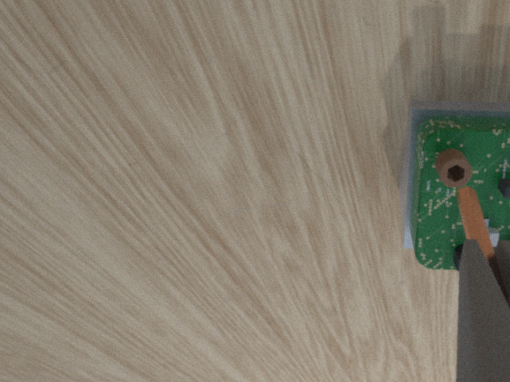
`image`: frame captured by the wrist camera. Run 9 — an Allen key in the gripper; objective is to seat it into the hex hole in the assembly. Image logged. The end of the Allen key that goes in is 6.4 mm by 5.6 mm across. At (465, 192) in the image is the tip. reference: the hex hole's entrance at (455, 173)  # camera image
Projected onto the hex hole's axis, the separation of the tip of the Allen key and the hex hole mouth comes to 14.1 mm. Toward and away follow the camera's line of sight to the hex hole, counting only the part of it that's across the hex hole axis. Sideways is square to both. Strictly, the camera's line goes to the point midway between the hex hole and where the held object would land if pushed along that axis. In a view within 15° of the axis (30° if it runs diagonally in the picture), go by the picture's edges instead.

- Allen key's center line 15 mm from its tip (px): (475, 230)
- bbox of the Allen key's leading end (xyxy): [456, 185, 474, 198]
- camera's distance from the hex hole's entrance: 14.5 cm
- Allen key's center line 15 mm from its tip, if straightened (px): (478, 217)
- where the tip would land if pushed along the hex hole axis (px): (455, 173)

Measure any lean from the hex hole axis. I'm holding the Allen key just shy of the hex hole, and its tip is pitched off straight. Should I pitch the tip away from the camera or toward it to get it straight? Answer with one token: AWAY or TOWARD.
AWAY

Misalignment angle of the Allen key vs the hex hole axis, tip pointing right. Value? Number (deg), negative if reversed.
9

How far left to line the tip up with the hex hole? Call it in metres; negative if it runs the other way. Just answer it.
0.000

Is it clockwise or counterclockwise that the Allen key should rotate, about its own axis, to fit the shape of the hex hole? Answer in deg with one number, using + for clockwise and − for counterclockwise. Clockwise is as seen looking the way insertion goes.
0

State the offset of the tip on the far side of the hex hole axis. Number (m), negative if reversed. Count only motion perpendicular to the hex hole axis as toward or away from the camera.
0.000
